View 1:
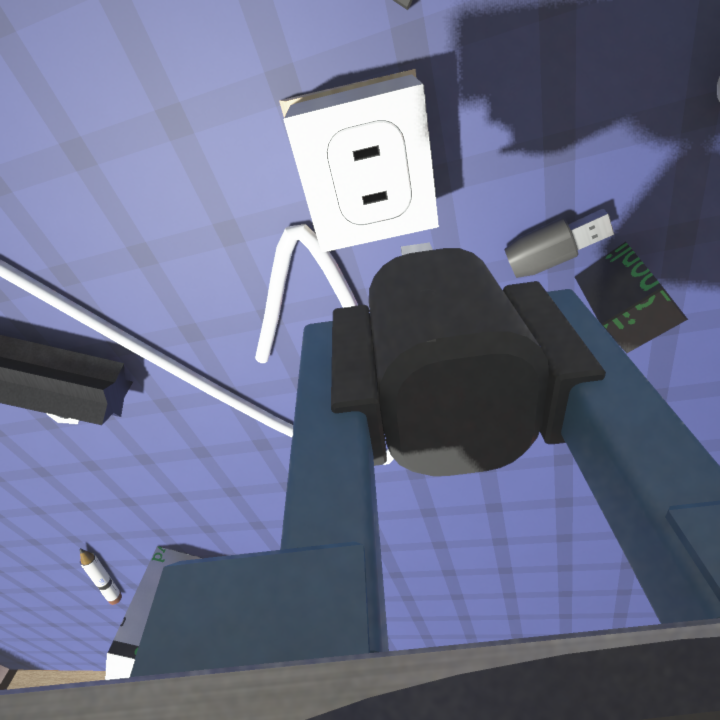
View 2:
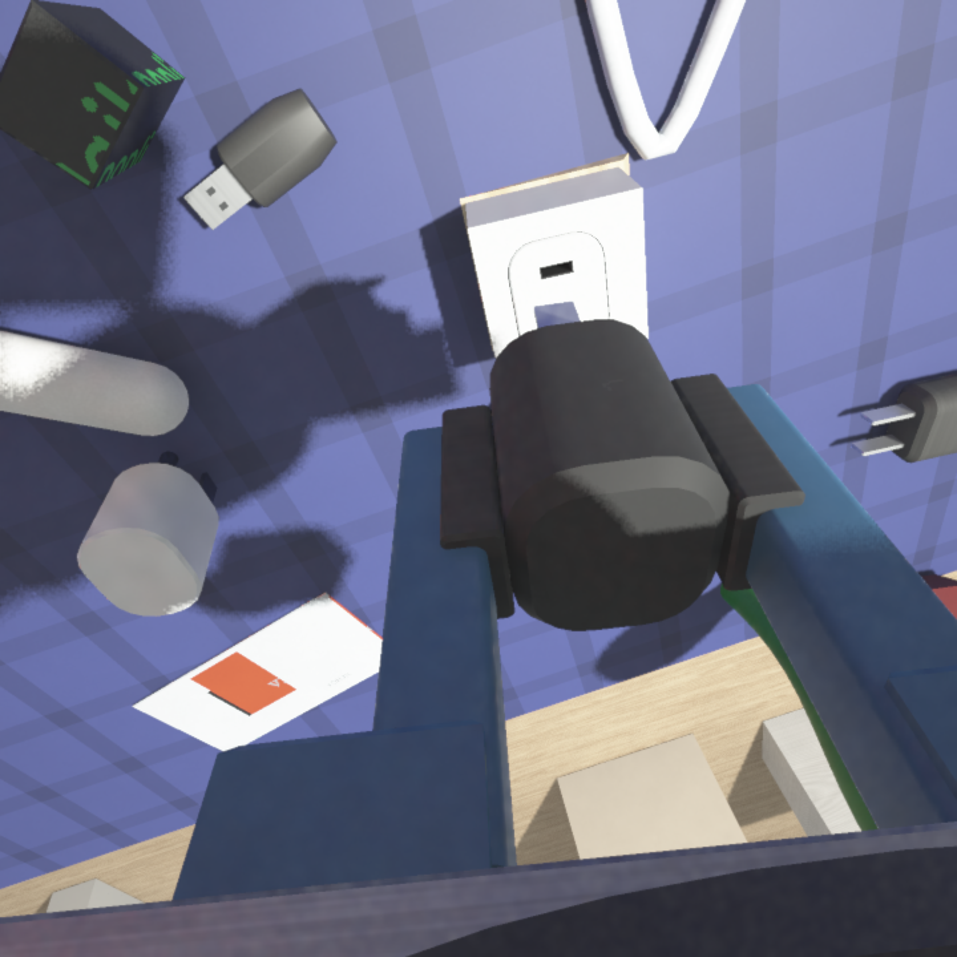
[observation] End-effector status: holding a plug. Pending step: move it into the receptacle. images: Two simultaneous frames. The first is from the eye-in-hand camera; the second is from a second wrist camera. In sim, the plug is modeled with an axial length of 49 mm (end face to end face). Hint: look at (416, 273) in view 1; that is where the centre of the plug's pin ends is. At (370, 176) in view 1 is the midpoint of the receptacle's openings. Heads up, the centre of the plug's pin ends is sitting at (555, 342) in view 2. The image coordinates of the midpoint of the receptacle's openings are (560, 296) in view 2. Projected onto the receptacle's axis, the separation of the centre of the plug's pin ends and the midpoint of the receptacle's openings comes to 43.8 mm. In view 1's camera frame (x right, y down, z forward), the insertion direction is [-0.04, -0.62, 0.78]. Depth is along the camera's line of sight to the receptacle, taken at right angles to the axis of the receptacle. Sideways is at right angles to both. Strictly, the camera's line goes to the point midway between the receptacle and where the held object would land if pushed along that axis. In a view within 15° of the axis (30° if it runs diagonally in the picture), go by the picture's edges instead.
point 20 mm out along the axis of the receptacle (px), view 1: (375, 199)
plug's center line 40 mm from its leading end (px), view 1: (453, 381)
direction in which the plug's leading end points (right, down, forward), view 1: [-0.04, -0.58, 0.81]
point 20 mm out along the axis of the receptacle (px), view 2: (574, 332)
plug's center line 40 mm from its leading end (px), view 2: (602, 508)
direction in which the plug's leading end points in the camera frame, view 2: [-0.05, -0.66, 0.75]
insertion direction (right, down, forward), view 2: [-0.04, -0.62, 0.78]
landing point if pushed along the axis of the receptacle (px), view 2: (527, 257)
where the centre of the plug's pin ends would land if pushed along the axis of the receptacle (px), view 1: (396, 207)

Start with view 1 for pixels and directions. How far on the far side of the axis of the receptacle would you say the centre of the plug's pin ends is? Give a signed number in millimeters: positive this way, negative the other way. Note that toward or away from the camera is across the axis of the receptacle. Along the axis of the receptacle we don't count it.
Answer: 11

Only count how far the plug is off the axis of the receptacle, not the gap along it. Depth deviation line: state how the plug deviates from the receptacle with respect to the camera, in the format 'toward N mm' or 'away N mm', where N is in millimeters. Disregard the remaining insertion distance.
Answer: away 11 mm

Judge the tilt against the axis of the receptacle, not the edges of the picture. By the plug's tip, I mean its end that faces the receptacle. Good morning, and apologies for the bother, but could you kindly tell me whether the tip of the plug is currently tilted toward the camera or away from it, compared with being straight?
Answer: Away

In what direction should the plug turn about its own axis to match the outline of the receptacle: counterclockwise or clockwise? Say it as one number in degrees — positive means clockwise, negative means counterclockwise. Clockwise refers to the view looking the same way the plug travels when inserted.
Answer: -4

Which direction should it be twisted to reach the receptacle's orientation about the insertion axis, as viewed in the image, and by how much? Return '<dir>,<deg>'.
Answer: counterclockwise,4
